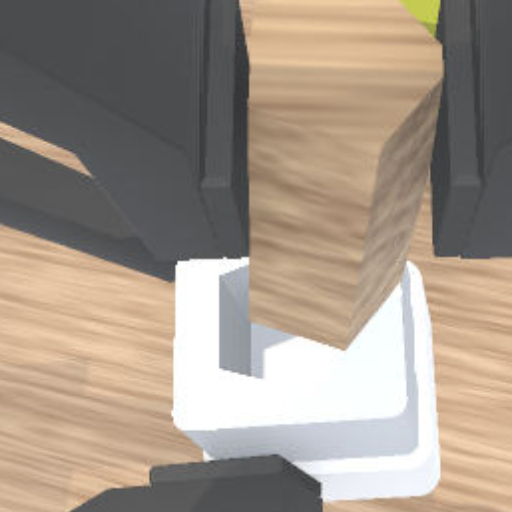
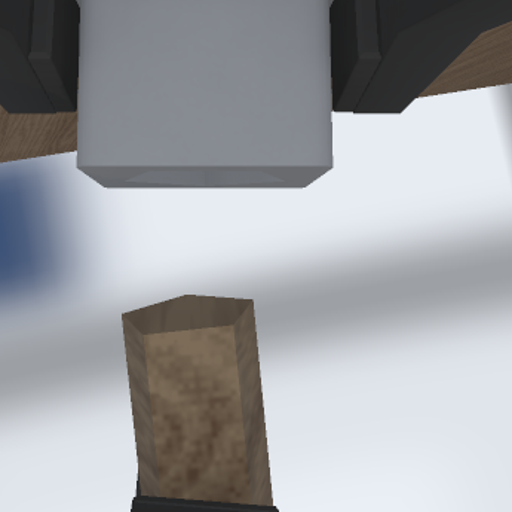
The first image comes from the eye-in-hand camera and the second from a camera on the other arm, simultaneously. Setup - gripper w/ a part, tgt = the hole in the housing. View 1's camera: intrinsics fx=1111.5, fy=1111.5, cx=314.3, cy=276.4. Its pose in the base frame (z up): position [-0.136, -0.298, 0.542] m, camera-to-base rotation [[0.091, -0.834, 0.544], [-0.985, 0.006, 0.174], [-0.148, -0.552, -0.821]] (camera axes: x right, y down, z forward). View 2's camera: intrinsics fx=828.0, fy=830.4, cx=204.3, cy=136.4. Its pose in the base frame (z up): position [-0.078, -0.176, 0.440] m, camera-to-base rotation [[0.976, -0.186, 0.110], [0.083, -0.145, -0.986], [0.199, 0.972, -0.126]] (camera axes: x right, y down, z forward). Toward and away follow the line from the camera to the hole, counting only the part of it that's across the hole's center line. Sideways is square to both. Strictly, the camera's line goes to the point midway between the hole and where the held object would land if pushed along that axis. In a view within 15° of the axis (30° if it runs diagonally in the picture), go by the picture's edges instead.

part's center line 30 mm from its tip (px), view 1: [338, 100]
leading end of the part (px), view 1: [318, 278]
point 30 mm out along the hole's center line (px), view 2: [204, 450]
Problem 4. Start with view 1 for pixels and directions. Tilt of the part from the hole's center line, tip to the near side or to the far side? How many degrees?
near side, 1°
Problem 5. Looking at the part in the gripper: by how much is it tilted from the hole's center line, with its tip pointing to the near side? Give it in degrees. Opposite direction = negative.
1
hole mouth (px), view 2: [204, 178]
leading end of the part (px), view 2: [187, 312]
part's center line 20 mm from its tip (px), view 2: [204, 473]
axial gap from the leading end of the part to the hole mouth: 16 mm
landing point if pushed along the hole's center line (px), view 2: [188, 183]
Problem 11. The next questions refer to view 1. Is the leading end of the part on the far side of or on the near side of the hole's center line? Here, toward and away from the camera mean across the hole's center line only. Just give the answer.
near side
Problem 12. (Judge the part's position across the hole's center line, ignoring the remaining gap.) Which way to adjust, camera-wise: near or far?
Far.
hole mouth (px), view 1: [286, 315]
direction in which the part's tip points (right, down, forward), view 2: [-0.10, -0.99, -0.07]
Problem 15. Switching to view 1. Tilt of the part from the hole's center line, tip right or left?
left
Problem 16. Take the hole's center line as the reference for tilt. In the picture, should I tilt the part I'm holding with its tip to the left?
No
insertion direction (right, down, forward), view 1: [0.16, 0.37, 0.91]
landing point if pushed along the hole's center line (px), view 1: [340, 328]
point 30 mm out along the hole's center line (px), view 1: [226, 205]
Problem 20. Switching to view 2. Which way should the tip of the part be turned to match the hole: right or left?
Right
